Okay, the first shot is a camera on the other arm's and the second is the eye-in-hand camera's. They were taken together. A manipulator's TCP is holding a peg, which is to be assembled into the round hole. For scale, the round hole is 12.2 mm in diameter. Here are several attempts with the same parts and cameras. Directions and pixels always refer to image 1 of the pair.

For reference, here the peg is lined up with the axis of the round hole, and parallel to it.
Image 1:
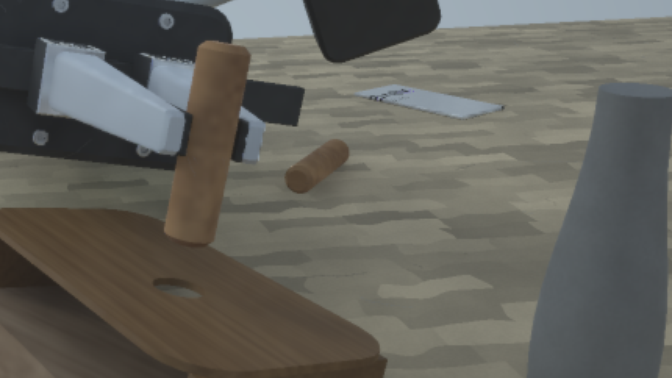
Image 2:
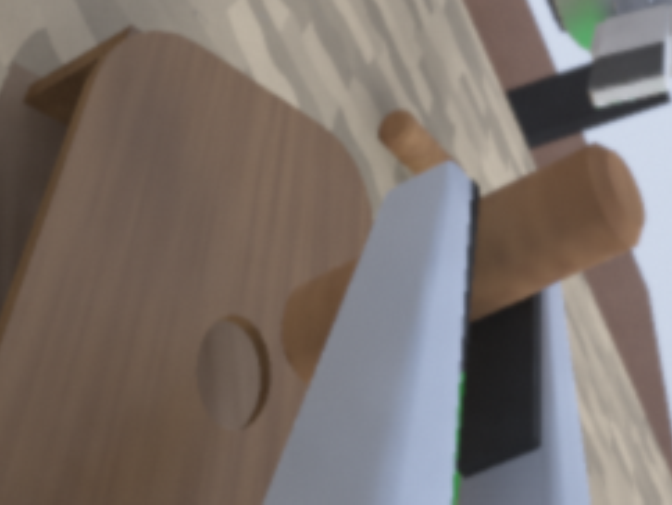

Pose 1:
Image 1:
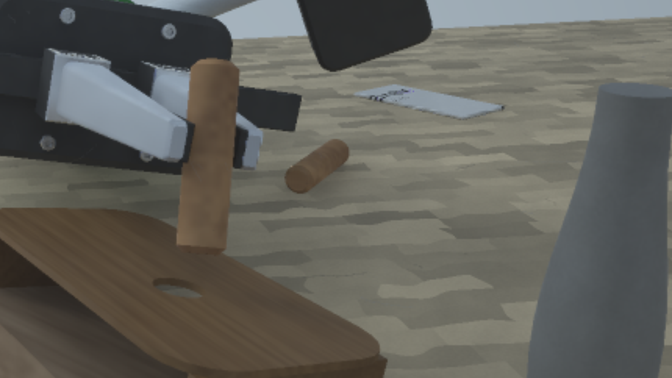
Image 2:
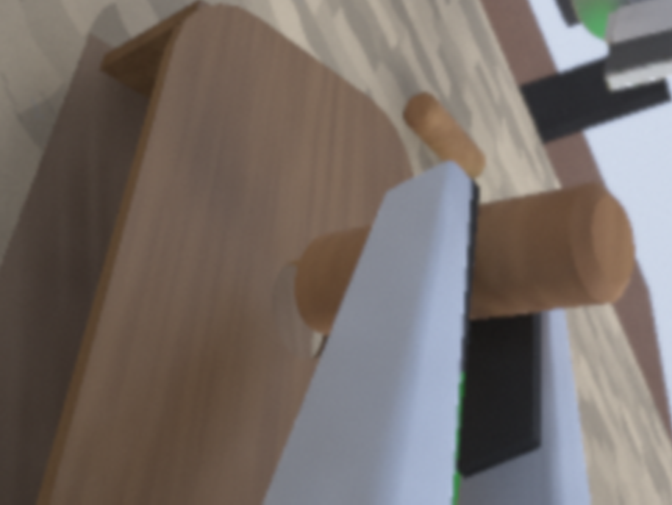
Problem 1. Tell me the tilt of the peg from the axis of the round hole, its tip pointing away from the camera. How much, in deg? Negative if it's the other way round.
-16

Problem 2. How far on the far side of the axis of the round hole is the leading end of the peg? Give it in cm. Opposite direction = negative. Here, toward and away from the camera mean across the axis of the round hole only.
0.4
